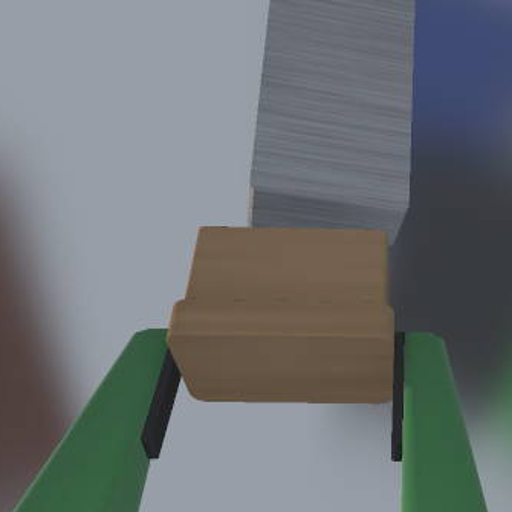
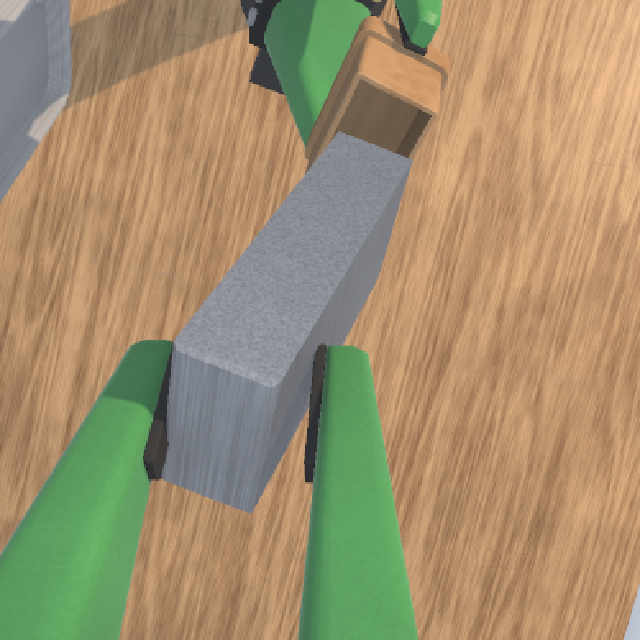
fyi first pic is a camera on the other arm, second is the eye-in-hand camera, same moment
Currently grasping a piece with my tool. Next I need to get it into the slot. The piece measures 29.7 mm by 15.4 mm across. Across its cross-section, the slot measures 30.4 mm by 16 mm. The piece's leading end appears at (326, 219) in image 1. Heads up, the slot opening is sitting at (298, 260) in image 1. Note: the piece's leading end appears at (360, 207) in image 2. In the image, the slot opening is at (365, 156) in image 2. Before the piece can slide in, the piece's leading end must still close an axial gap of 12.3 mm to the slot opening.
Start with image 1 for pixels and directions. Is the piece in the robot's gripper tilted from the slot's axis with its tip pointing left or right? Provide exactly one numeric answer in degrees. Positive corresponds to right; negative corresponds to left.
1
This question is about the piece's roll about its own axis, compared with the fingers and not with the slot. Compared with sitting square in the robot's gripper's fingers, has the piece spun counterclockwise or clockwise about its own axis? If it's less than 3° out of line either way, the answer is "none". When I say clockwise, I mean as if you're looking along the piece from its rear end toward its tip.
Clockwise
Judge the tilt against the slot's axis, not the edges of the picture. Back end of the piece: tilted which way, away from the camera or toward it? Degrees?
Toward the camera, 12°
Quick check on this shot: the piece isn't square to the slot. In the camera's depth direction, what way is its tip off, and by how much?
Away from the camera, 12°
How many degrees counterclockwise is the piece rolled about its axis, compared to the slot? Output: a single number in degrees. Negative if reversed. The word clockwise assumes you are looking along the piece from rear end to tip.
12
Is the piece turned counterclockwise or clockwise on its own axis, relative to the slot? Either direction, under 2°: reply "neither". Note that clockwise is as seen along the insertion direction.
Counterclockwise
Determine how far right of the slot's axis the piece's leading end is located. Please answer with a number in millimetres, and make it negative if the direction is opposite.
4.3
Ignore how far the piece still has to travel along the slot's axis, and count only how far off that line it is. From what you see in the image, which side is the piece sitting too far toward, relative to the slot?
The right
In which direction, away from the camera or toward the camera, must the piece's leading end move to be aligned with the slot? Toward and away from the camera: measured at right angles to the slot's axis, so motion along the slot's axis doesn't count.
Toward
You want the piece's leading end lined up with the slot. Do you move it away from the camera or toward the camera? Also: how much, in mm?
Toward, 1.5 mm
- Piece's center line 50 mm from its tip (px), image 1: (340, 17)
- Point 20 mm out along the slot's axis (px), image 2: (354, 209)
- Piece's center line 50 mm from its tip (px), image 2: (268, 351)
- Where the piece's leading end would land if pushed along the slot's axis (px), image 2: (367, 175)
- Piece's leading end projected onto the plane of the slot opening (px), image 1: (321, 268)
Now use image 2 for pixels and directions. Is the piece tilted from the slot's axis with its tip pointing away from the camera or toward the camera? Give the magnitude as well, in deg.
Away, 2°
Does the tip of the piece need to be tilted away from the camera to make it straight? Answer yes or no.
no
